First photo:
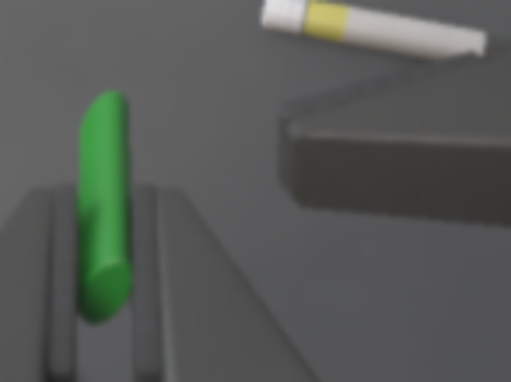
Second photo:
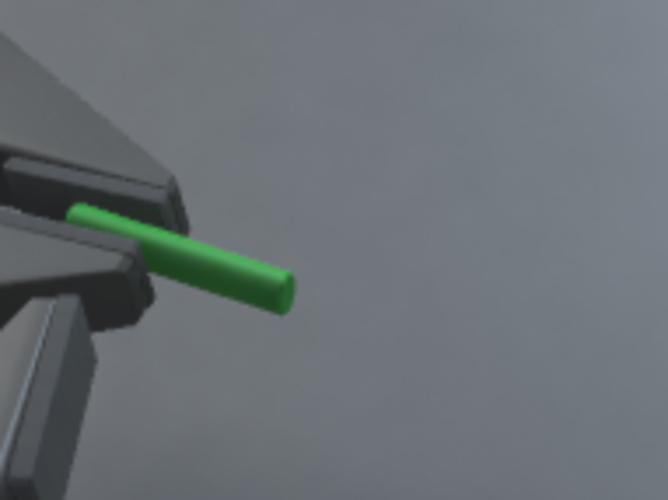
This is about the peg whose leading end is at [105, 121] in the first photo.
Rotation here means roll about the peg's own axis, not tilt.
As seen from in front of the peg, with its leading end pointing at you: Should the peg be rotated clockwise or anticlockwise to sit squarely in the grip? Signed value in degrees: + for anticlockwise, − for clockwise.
-19
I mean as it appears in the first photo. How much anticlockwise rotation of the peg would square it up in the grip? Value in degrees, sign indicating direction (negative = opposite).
+19
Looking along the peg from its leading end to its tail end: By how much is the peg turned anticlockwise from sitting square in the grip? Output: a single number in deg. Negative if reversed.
+19
